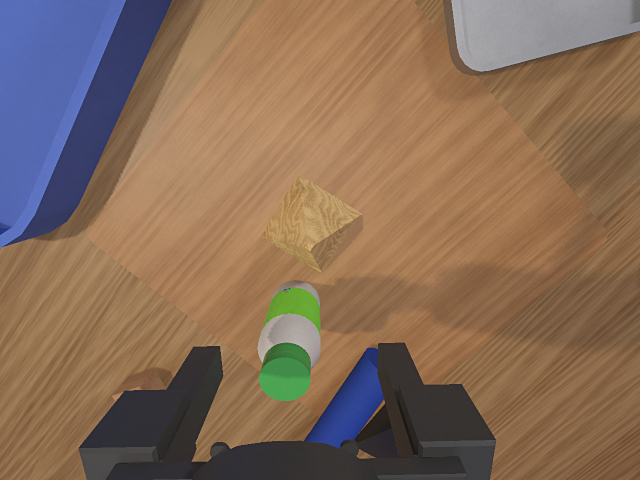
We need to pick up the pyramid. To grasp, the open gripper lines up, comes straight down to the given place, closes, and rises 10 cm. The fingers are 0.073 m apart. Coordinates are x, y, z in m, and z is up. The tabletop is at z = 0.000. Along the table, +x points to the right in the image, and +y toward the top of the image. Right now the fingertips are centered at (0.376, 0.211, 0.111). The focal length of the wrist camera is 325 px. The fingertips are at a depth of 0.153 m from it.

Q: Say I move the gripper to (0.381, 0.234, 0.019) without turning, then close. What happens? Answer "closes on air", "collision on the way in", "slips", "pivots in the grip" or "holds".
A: slips

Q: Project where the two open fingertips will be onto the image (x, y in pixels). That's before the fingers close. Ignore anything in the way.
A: (262, 254) and (363, 252)

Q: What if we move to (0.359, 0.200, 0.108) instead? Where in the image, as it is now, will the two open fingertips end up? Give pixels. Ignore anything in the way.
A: (191, 376) and (341, 373)

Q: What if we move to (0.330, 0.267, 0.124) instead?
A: (82, 257) and (271, 254)

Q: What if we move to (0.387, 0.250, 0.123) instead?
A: (233, 296) and (414, 292)

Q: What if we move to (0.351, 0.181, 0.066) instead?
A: (206, 357) and (322, 355)
